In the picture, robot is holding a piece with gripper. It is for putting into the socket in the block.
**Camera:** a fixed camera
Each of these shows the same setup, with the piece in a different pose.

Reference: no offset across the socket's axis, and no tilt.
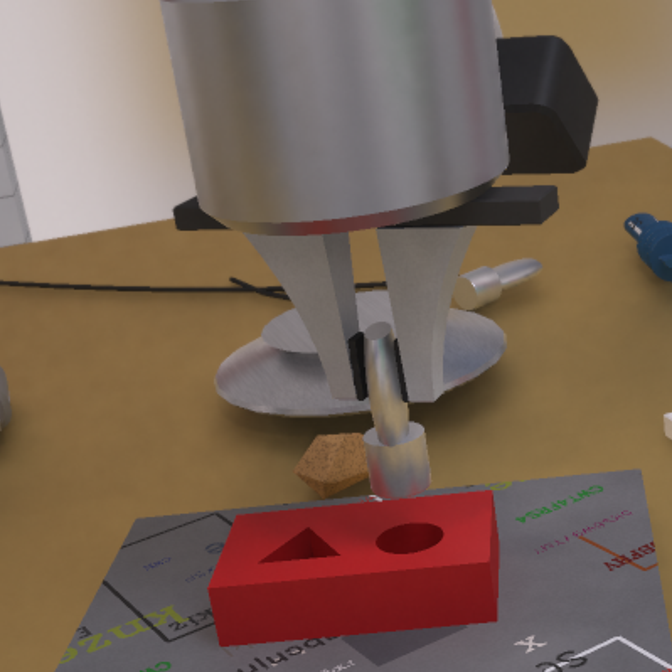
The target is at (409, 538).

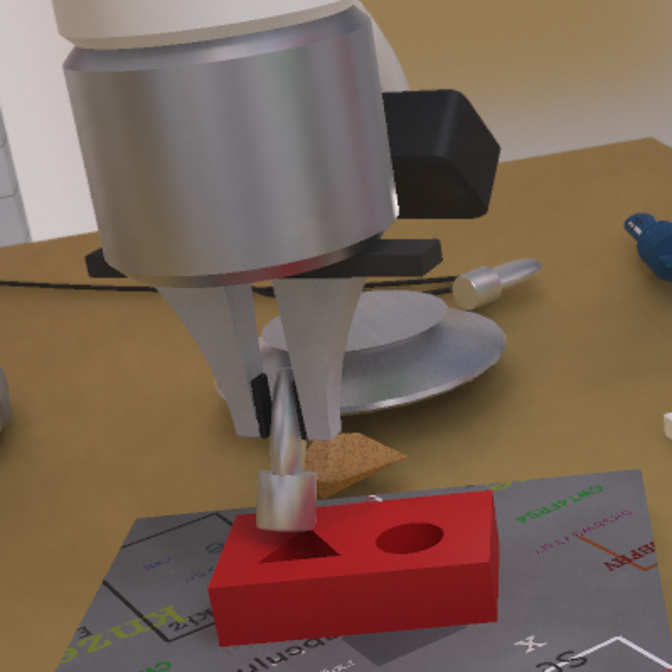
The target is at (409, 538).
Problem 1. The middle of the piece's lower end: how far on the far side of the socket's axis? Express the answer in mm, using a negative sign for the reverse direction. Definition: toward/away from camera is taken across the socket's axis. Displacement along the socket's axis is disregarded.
+12
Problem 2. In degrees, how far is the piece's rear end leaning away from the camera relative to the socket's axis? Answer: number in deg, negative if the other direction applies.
+17.9
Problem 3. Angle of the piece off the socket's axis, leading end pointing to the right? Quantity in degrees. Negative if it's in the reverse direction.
-11.7
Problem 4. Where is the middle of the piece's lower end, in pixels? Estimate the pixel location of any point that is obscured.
(285, 527)

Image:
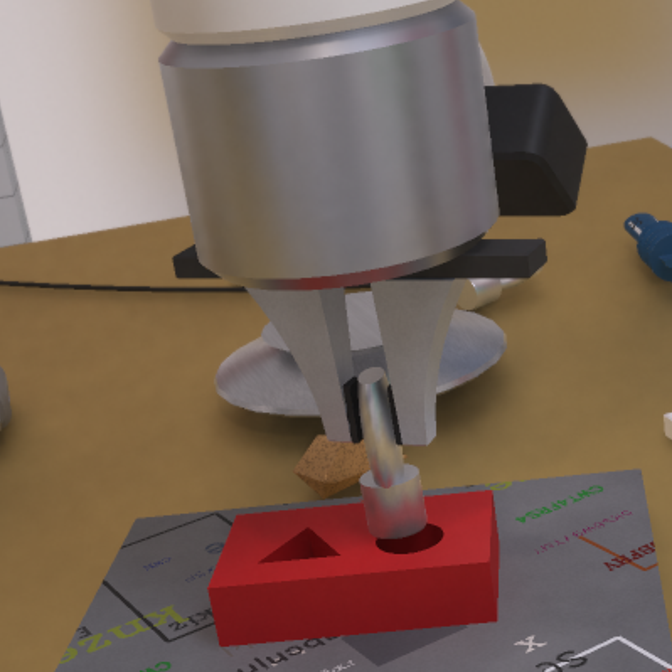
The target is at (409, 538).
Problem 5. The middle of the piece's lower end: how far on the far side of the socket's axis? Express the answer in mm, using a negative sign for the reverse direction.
+5
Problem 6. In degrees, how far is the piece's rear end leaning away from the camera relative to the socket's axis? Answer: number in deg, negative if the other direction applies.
+2.4
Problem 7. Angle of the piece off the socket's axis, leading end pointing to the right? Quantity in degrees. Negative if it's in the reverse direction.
+1.2
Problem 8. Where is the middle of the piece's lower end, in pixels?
(398, 527)

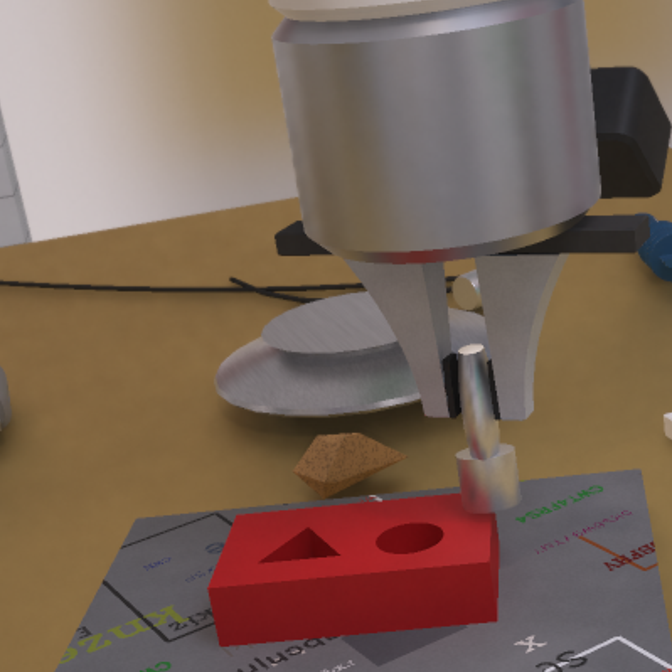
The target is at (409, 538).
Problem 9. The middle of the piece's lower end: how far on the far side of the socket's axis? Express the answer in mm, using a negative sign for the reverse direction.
+9
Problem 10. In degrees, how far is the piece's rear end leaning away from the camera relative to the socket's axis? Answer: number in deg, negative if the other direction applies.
+9.2
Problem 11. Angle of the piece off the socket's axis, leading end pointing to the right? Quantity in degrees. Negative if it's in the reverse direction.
+0.1
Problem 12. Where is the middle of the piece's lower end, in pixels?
(492, 505)

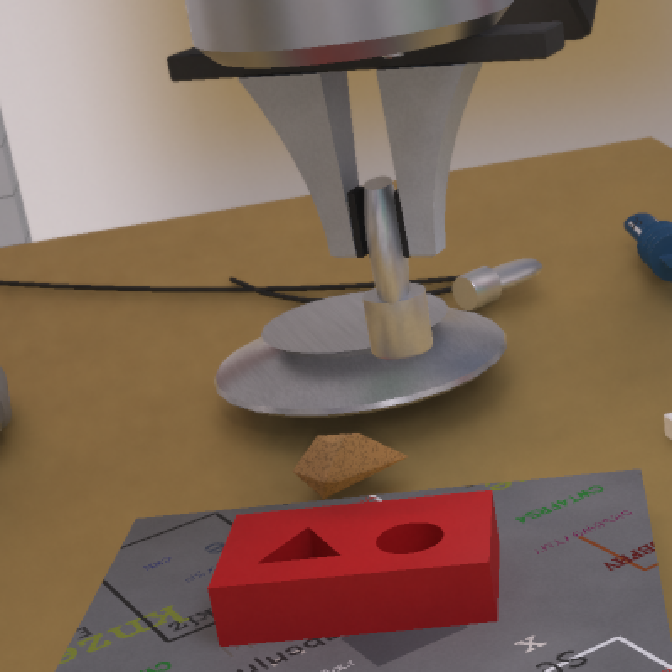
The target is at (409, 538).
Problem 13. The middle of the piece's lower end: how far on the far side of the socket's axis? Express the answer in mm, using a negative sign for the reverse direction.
+3
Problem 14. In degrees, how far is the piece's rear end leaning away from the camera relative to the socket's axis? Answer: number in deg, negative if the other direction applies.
0.0
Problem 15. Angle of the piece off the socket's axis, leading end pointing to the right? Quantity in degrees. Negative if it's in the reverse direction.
0.0
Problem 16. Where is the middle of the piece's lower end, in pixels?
(402, 348)
